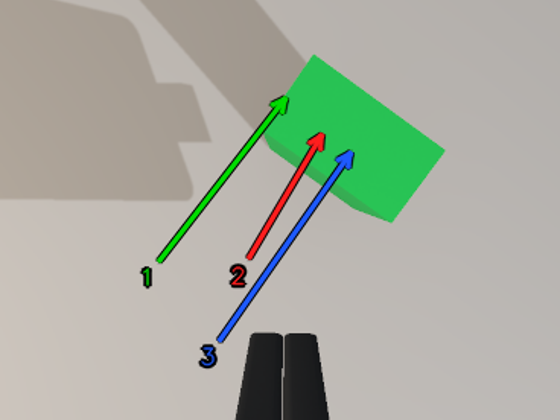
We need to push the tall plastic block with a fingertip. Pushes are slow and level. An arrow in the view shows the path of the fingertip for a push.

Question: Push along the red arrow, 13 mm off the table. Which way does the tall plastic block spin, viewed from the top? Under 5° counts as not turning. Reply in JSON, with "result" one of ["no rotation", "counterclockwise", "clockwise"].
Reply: {"result": "clockwise"}
